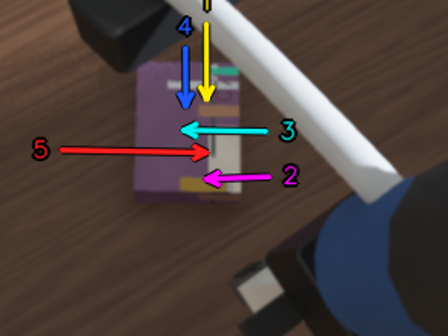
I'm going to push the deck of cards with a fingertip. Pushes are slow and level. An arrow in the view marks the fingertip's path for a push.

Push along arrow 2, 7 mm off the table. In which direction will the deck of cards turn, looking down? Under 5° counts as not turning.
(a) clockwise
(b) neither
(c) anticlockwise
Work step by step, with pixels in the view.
The push goes from (269, 176) to (206, 179).
In the view, it goes mostly left.
The center of mass is at (187, 131).
The push's line passes below the center of mass.
Pushing left, below the center of mass, turns it clockwise.
Answer: a
